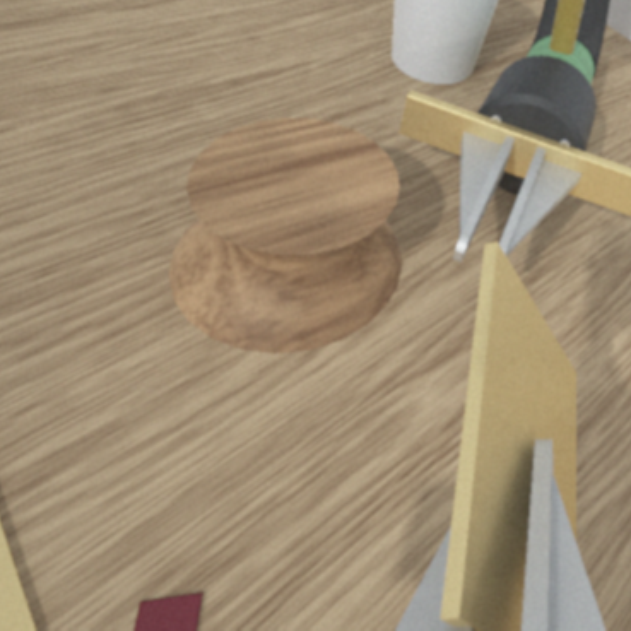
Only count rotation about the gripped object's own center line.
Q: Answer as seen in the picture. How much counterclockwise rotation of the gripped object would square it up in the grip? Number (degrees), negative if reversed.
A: -16
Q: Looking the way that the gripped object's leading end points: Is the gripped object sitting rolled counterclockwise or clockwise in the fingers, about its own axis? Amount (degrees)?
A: Counterclockwise, 16°
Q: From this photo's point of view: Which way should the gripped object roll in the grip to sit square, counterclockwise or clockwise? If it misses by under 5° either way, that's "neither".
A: Clockwise
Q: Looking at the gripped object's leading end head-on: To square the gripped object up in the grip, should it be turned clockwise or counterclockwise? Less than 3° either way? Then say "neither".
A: Counterclockwise
